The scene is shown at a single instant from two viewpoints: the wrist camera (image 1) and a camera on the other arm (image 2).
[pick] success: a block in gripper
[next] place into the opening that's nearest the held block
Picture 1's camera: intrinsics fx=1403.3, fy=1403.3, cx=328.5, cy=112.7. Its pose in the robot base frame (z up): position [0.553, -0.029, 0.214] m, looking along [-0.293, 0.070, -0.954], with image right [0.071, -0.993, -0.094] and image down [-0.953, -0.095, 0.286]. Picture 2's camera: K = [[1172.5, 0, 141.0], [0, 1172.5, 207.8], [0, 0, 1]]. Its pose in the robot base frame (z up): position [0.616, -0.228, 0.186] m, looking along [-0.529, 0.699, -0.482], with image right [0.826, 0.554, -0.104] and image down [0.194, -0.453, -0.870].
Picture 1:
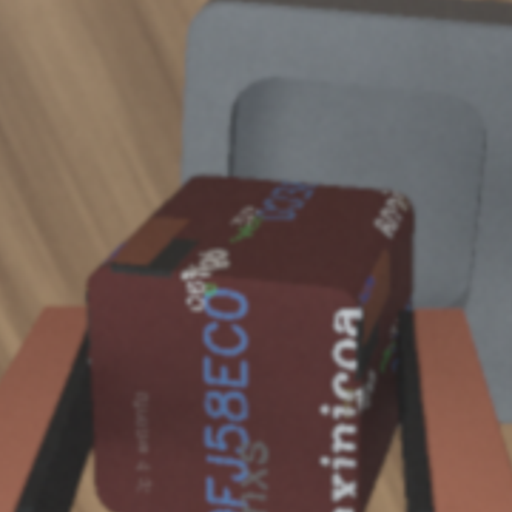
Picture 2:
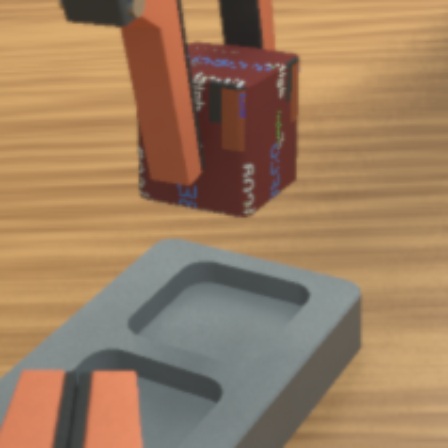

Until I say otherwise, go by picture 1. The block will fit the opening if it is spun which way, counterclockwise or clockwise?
clockwise
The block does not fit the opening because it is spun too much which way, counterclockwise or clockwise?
counterclockwise
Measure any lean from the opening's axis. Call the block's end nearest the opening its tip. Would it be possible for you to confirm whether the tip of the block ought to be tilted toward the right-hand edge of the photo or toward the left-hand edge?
It ought to be tilted toward the left-hand edge.
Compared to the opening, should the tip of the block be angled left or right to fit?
Left.
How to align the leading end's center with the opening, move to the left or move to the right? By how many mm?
Right, 4.3 mm
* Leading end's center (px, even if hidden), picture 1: (297, 292)
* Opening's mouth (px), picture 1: (351, 206)
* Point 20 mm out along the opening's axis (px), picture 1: (339, 257)
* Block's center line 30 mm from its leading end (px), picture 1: (226, 401)
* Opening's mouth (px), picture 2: (219, 308)
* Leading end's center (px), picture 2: (218, 188)
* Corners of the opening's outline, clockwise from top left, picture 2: (116, 329), (194, 256), (319, 288), (247, 368)
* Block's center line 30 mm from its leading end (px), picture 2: (218, 69)
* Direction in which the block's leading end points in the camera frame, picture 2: [0.03, 0.93, 0.38]
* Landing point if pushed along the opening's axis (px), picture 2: (228, 299)
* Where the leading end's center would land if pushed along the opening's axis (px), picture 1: (322, 203)
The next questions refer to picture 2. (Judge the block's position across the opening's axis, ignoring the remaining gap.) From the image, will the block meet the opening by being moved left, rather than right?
Yes
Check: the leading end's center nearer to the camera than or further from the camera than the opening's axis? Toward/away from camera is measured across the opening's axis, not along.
Further
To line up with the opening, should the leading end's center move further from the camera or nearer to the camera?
Nearer
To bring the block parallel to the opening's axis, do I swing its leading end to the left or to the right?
Right
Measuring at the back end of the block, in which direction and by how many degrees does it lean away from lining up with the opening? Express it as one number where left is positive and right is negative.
-4°
